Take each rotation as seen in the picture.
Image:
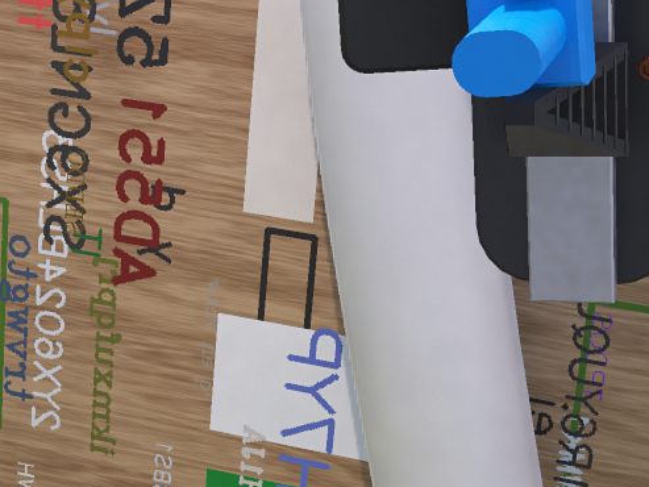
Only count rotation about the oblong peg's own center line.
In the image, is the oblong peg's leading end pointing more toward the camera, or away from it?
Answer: Toward
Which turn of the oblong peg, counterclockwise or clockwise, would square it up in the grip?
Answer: Clockwise
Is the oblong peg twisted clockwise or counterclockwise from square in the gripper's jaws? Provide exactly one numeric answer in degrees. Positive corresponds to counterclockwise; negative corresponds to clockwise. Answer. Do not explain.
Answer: +3
